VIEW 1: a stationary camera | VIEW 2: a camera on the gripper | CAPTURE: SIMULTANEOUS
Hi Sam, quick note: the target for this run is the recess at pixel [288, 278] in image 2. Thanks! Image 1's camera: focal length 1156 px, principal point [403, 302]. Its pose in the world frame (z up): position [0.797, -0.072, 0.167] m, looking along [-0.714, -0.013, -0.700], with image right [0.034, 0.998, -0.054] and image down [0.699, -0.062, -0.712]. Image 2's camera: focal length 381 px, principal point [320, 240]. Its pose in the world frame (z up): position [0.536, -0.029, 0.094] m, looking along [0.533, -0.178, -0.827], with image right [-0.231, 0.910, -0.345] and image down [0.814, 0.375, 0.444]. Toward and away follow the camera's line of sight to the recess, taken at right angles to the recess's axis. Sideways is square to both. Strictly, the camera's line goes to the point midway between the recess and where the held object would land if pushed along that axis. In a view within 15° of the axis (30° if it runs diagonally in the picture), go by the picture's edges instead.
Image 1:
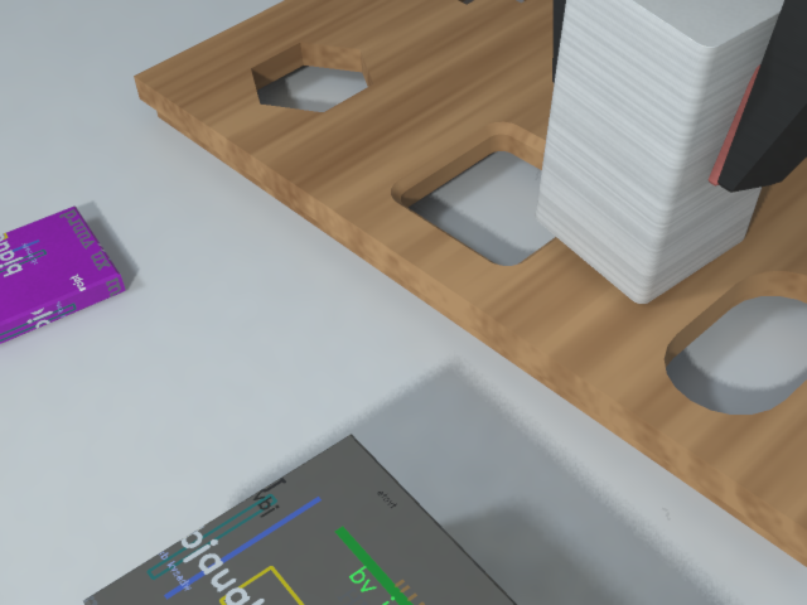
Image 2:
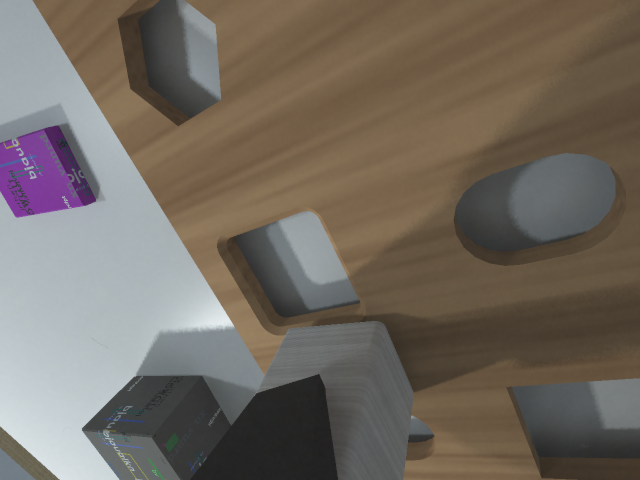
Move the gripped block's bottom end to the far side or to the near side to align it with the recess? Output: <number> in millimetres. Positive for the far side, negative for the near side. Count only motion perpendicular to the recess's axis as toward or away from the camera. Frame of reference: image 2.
-14.0
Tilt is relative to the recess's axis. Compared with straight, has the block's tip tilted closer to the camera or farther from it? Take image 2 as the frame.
Closer to the camera.
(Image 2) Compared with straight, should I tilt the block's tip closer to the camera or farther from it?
Farther from the camera.
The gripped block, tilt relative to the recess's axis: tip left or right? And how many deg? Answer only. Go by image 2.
4 deg left
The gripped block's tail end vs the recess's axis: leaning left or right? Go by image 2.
right
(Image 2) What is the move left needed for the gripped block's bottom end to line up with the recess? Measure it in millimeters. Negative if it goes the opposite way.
27.5
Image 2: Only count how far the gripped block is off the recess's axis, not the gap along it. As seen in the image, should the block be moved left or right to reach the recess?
Left
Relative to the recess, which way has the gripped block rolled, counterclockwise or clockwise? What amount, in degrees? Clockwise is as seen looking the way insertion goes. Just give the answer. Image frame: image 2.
5 deg clockwise
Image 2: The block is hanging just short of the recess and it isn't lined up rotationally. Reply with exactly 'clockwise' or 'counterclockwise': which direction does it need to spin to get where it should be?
counterclockwise
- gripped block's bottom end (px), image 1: [639, 226]
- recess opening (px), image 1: [503, 188]
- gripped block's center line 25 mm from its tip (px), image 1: [662, 130]
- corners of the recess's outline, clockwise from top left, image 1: [393, 191], [500, 123], [615, 186], [507, 264]
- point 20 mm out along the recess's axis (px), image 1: [504, 110]
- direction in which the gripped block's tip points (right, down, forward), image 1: [-0.02, 0.65, 0.76]
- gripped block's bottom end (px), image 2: [350, 362]
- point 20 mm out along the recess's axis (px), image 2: [254, 321]
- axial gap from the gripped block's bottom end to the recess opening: 2.7 mm
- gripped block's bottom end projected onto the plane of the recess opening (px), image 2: [352, 356]
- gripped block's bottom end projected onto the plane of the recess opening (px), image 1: [638, 236]
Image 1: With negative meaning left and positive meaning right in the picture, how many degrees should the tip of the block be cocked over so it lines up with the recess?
5°
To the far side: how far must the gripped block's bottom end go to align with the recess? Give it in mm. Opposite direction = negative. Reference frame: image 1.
13.1
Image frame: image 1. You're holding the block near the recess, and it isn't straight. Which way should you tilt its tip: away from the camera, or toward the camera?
toward
